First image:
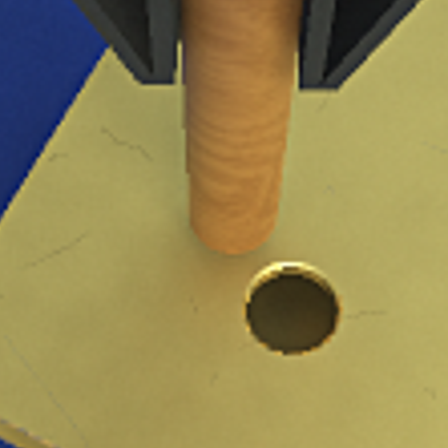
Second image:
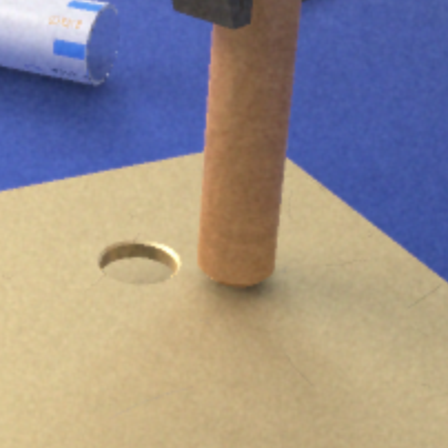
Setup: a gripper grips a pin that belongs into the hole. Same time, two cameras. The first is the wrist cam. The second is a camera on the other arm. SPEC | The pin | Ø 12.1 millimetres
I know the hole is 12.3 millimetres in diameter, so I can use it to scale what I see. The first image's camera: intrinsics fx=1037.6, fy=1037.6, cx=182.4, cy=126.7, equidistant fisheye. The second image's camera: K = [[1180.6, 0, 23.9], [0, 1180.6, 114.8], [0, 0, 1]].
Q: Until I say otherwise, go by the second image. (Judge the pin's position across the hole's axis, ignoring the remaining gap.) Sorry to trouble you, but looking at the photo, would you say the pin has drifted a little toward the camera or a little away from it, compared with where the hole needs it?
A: toward
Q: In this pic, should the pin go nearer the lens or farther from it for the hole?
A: Farther
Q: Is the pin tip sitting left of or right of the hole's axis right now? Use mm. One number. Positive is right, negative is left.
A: 15
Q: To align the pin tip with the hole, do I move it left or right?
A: Left
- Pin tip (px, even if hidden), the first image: (232,218)
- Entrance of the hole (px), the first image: (292,307)
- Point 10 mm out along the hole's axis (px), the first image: (298,279)
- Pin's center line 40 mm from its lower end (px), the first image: (239,51)
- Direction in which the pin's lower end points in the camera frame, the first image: [0.02, 0.51, 0.86]
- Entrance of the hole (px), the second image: (138,261)
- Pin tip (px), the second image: (234,271)
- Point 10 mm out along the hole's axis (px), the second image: (140,207)
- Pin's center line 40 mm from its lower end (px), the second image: (254,35)
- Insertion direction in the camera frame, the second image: [0.01, 0.90, 0.43]
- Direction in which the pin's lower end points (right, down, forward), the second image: [0.00, 0.90, 0.43]
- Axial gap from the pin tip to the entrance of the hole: 0 mm
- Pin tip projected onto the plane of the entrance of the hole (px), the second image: (234,272)
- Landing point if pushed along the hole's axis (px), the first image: (232,219)
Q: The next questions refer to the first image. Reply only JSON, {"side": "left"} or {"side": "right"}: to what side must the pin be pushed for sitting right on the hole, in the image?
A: {"side": "right"}
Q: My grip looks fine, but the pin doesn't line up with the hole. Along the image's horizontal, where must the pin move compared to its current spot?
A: To the right of it.
